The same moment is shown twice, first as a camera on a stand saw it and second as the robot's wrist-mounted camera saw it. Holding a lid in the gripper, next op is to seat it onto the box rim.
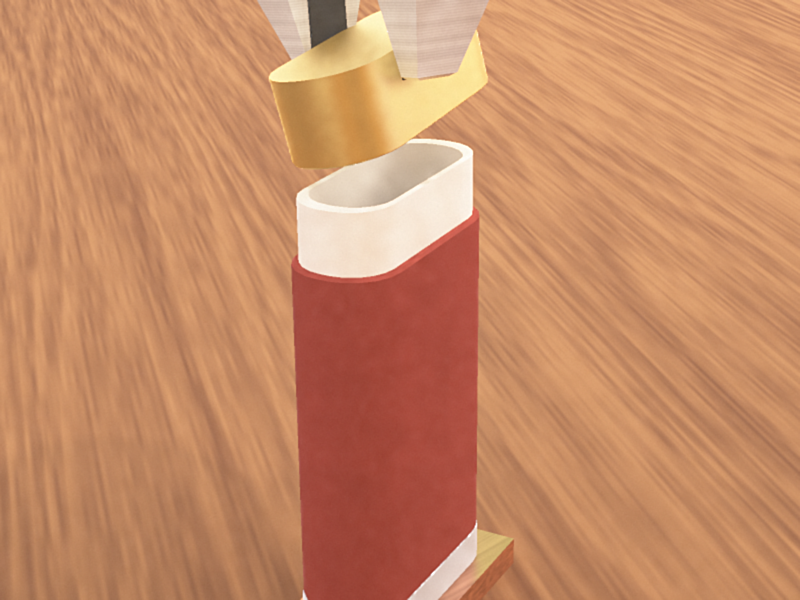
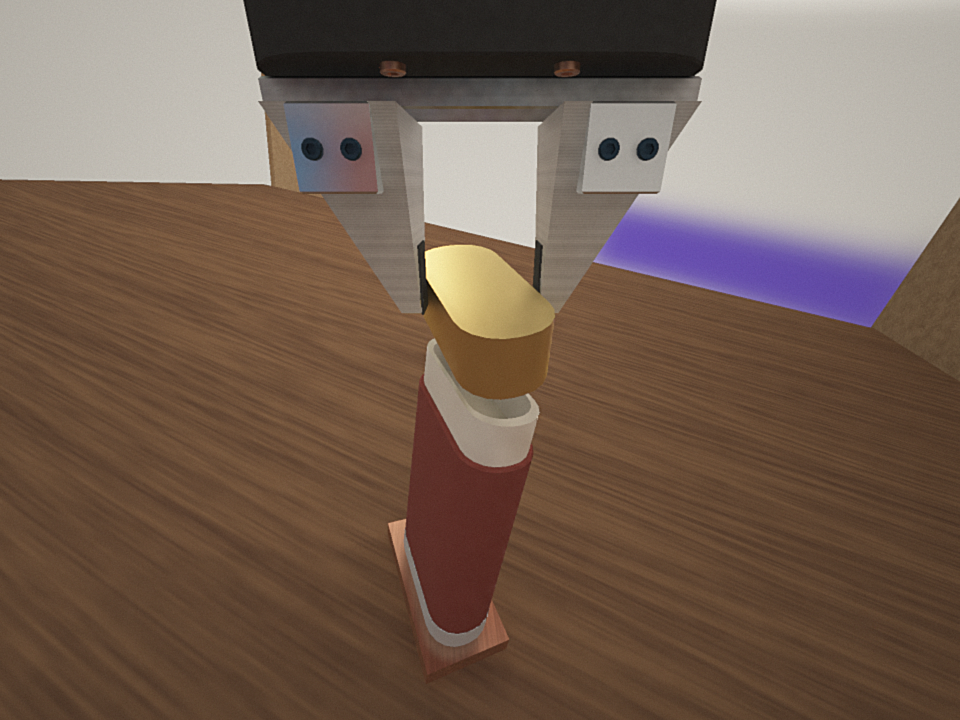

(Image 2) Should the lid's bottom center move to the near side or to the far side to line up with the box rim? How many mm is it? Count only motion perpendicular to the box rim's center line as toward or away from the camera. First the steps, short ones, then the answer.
Image 2: bottom at (478, 337), box rim at (477, 373)
Image 1: bottom at (393, 119), box rim at (388, 173)
Let g be the gap along the axis, d the offset away from image 2's camera, and s the offset to the right in image 2
s ≈ -1.8 mm
In image 2 it looks 11.5 mm out along the axis: 0.87 g + 0.49 d = 11.5
In image 1 it looks 1.4 mm across the axis (right is positive): 0.84 d + 0.55 s = 1.4
Solving: g = 11.6 mm, d = 2.8 mm
Answer: near side, 2.8 mm

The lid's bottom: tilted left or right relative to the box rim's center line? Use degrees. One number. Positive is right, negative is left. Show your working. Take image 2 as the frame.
Bottom at (478, 337)
10 mm back along its center line: (478, 310)
If it were straight, that would be at (483, 308)
The difference has a component of 4.5 px left
At about 3.21 px/mm, that's 4.5 / 3.21 = 1.4 mm
Its rear end leans asin(1.4 / 10) = 8° that way, so its bottom points right
Answer: 8

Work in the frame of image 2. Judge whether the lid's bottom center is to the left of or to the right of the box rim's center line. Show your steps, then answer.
Bottom at (478, 337), box rim at (477, 373)
Gap along the axis ≈ 11.6 mm
Pushed straight on, it lands at (472, 368)
Its miss has a component of 5.4 px left
Scale that way ≈ 2.98 px/mm
Offset = 5.4 / 2.98 = 1.8 mm
Answer: left

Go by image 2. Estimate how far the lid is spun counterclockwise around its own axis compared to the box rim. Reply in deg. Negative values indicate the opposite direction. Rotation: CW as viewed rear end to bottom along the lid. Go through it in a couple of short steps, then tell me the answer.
Across its bottom, its midline runs from (438, 345) to (515, 329)
Matched to the box rim, that would run from (438, 346) to (515, 328)
So it's rolled about 2° clockwise
Answer: -2

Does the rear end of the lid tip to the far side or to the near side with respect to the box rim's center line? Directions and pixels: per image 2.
near side

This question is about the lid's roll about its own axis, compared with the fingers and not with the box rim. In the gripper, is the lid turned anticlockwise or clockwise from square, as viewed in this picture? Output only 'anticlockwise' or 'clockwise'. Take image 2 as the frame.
anticlockwise

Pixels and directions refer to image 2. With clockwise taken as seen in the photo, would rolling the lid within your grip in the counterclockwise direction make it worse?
Yes
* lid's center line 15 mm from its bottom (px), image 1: (377, 56)
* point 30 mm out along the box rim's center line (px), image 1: (386, 42)
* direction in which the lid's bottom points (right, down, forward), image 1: [0.24, 0.90, 0.36]
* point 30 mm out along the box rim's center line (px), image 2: (492, 286)
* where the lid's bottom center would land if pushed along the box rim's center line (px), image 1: (394, 169)
